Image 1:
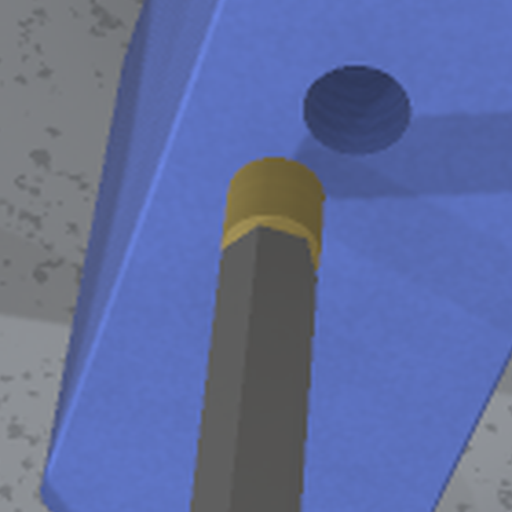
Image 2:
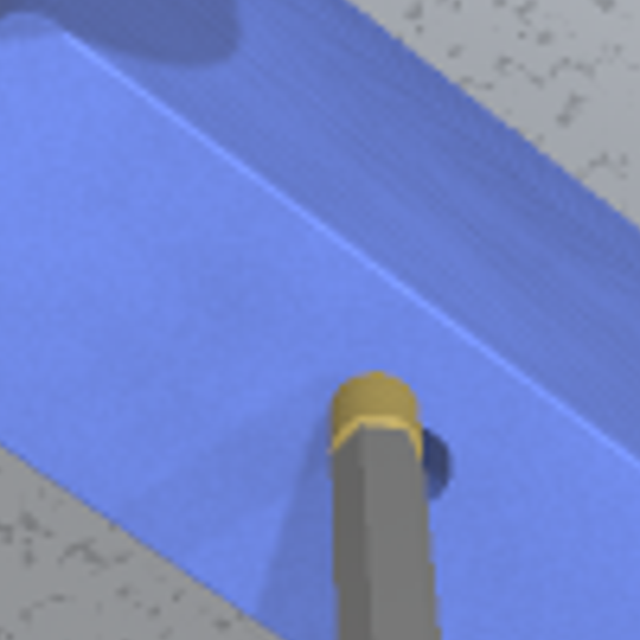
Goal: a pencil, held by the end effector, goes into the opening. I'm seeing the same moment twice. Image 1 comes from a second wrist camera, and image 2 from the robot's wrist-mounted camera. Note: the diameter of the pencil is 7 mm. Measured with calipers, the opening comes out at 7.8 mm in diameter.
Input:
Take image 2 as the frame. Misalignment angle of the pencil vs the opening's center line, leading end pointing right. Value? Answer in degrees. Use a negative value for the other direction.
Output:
0

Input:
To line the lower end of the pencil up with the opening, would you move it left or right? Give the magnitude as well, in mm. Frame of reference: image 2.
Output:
2.0 mm right

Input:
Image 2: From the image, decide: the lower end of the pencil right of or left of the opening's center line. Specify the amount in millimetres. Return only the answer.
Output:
2.0 mm left

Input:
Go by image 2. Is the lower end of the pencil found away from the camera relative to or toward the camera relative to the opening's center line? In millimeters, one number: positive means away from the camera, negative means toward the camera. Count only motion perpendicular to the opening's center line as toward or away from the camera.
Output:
-7.2
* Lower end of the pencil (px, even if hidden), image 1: [276, 188]
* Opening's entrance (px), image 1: [356, 110]
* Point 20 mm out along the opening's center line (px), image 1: [347, 282]
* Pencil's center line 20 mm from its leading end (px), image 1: [259, 367]
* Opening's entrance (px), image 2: [403, 467]
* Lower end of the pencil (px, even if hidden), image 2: [373, 407]
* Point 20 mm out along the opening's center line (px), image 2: [415, 602]
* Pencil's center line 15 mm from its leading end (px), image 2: [380, 504]
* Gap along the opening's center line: 3.1 mm
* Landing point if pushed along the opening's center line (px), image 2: [372, 388]
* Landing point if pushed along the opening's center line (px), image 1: [279, 164]

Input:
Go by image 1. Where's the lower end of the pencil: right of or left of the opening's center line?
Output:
Left

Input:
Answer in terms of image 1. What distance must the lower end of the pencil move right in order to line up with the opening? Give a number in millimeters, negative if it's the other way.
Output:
5.3
